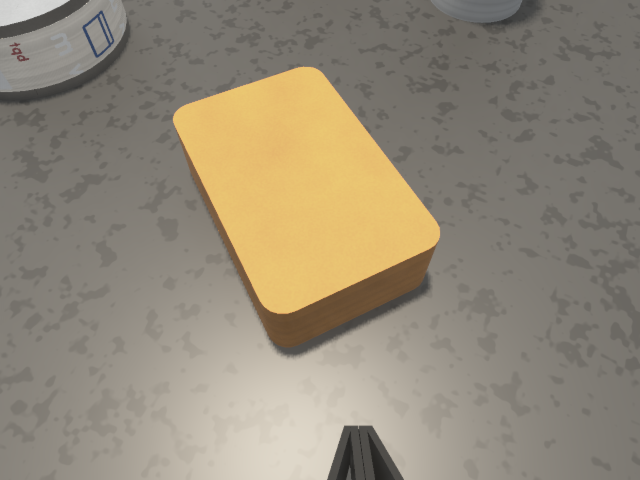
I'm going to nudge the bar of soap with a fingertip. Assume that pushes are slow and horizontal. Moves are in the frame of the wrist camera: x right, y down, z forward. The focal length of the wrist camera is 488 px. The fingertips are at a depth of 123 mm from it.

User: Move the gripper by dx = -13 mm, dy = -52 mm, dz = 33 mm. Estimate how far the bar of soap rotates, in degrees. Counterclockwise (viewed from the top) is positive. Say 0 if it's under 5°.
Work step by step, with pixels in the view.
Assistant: The push goes from [357, 442] to [310, 235].
In the view, it goes mostly up.
The center of mass is at [297, 194]. Projected to the push's height, it's at [297, 183].
The push's line passes through the center of mass.
Pushing up, through the center of mass, slides it with almost no turn.
Answer: 0
